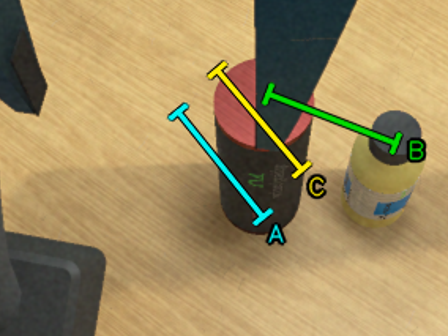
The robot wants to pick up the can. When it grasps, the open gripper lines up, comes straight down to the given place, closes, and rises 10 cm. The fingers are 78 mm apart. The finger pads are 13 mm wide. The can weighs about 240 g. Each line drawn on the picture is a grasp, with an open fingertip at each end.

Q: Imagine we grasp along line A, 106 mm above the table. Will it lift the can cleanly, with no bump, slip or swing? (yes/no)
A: no
